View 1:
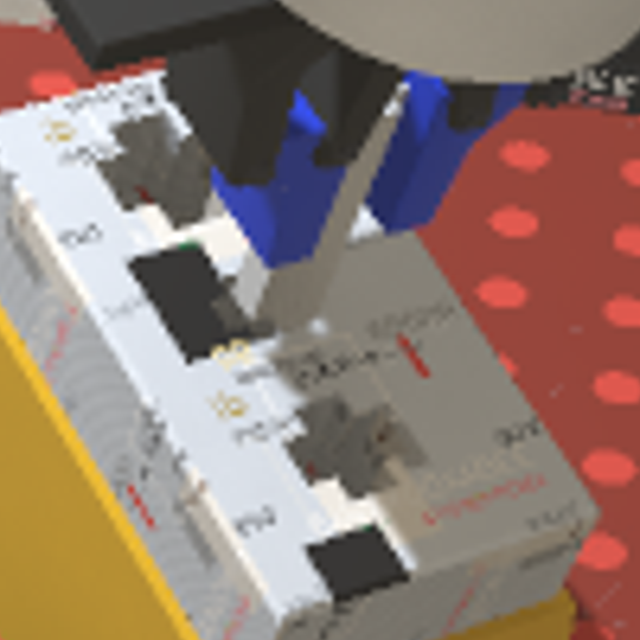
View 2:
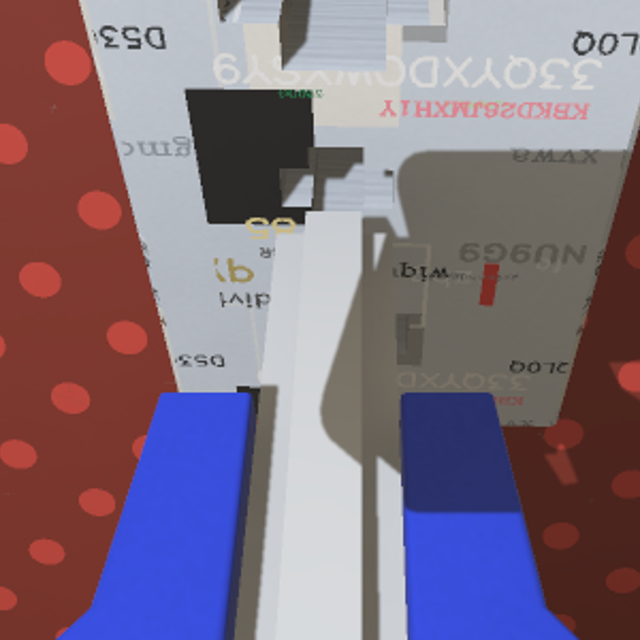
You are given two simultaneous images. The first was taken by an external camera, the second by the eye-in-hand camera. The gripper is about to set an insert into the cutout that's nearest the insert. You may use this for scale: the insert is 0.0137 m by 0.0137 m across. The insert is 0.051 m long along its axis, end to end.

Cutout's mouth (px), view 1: (255, 305)
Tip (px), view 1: (276, 296)
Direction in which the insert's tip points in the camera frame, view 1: [-0.22, 0.59, 0.78]
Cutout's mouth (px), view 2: (337, 188)
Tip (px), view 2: (335, 251)
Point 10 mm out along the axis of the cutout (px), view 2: (333, 250)
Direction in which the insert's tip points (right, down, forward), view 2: [0.00, -0.64, 0.77]
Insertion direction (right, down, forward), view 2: [0.02, -0.66, 0.75]
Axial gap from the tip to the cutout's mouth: 7.0 mm
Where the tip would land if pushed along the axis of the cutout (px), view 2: (337, 209)
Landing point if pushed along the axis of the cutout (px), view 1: (266, 322)
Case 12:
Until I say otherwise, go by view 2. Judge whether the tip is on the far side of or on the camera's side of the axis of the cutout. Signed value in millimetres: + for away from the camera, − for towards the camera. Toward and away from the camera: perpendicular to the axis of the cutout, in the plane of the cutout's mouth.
3.7
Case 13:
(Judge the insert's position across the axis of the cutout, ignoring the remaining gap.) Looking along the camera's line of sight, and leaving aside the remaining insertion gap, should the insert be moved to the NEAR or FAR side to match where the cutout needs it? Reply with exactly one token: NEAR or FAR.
NEAR
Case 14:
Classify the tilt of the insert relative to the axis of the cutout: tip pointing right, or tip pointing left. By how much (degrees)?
Left, 1 degree
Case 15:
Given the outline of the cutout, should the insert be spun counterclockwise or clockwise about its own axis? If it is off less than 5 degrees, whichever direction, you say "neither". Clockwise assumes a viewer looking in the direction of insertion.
neither
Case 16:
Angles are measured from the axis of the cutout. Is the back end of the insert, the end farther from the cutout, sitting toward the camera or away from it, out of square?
Toward the camera
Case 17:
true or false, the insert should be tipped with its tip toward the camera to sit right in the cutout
true
